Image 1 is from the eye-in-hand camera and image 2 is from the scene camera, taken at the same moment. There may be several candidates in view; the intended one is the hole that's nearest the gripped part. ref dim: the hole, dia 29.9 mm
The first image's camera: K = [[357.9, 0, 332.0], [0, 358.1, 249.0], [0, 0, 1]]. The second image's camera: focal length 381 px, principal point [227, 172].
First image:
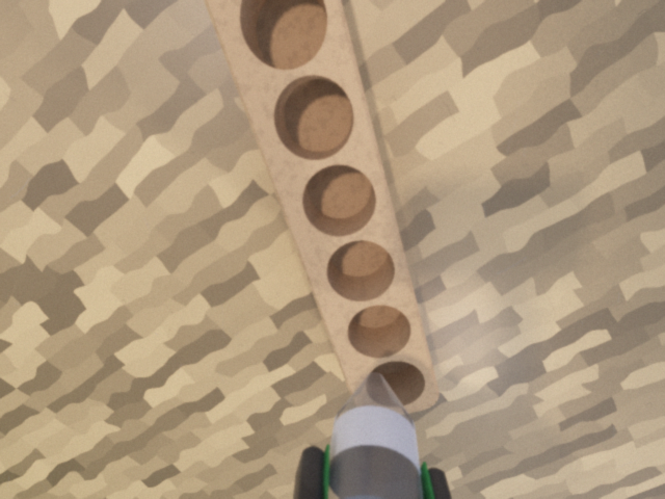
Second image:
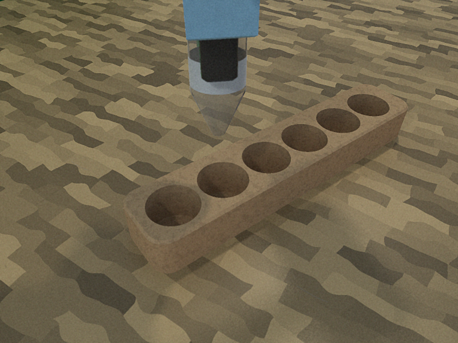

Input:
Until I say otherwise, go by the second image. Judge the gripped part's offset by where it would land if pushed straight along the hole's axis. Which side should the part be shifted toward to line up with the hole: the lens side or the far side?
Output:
the lens side
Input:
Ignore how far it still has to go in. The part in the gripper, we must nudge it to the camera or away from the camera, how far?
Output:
To the camera, 3.9 mm.
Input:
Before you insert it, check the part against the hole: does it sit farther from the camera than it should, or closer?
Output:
Farther
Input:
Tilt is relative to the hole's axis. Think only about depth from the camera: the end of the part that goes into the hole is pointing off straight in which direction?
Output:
Toward the camera
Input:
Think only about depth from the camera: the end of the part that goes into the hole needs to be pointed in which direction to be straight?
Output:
Away from the camera
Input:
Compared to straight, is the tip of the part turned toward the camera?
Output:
Yes
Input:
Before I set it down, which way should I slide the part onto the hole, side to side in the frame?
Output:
Right
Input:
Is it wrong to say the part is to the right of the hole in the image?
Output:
Yes
